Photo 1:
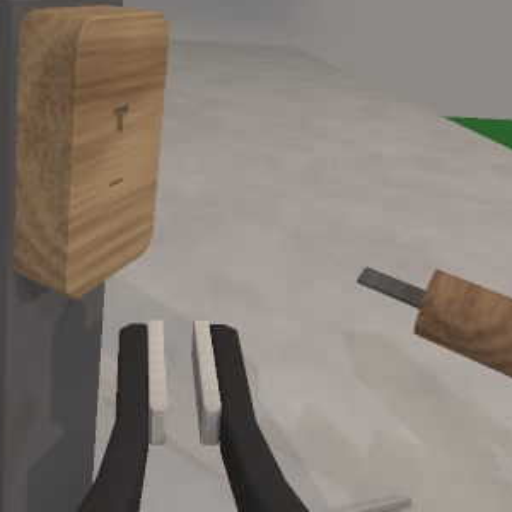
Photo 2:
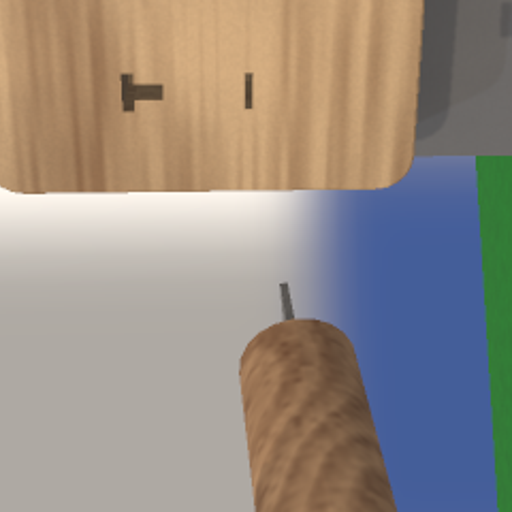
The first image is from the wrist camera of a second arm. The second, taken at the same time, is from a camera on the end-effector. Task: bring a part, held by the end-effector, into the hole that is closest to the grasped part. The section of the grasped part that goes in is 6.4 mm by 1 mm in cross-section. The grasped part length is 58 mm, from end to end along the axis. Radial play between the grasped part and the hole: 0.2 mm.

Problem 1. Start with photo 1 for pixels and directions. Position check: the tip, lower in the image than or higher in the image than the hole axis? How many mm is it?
2.5 mm lower

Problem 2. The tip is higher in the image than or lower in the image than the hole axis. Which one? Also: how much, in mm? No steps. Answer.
2.5 mm lower

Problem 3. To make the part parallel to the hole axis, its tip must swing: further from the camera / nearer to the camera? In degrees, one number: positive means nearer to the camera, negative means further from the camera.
+1

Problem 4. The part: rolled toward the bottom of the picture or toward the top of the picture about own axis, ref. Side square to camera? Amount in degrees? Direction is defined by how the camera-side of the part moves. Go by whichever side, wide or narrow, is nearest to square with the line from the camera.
Can't tell exactly from this view: somewhere between 25° down and 54° down. A closer look or another angle would help.

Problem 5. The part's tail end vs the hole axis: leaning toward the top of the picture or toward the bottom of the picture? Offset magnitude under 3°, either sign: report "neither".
Down

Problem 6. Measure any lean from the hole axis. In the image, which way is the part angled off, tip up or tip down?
Tip up

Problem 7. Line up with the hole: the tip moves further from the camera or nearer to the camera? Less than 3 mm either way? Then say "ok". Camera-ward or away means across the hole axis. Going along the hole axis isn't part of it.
ok
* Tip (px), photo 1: [361, 274]
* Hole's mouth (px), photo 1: [116, 183]
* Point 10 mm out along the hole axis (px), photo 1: [145, 192]
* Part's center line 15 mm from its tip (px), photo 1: [431, 303]
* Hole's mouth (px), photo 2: [249, 91]
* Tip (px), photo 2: [285, 303]
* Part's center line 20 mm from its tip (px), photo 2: [306, 414]
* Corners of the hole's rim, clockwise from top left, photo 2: [245, 73], [253, 73], [253, 108], [245, 108]
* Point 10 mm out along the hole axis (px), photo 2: [250, 113]
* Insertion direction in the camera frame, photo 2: [-0.04, -0.42, 0.91]
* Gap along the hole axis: 69.3 mm
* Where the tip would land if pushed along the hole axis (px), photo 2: [264, 92]
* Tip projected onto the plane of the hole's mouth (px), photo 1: [115, 192]
